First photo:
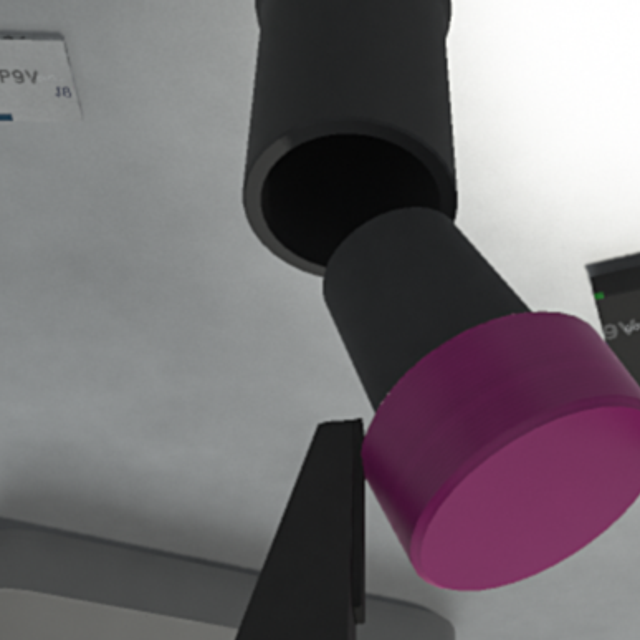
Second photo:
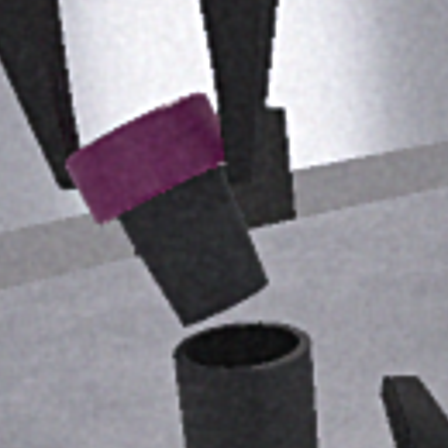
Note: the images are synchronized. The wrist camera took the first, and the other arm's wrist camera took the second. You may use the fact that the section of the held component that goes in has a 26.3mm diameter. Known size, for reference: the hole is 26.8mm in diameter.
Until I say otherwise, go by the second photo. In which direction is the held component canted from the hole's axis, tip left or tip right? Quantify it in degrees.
Right, 21°

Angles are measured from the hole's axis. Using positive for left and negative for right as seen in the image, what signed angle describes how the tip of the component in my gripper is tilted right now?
-21°

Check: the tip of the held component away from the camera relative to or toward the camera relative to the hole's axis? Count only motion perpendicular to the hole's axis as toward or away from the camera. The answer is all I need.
Away

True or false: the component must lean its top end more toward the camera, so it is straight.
True

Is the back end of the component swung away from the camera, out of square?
Yes

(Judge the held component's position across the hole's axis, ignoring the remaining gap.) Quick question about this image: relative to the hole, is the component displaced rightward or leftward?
It's displaced leftward.

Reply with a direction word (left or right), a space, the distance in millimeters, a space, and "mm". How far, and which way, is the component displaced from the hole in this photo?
left 2.6 mm
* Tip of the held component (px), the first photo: (393, 269)
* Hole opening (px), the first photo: (351, 206)
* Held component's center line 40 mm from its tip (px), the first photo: (520, 465)
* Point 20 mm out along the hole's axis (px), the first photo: (350, 303)
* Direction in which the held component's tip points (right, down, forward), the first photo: [-0.46, -0.70, 0.55]
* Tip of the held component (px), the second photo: (226, 304)
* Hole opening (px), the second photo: (241, 345)
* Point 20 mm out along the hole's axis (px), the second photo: (233, 261)
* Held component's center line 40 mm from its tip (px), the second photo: (147, 151)
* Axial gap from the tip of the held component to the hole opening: 7.6 mm
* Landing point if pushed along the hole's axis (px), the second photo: (229, 334)
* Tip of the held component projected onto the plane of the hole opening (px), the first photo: (392, 234)

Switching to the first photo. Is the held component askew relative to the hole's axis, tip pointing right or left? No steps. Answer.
Left

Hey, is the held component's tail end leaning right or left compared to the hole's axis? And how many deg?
Right, 23°
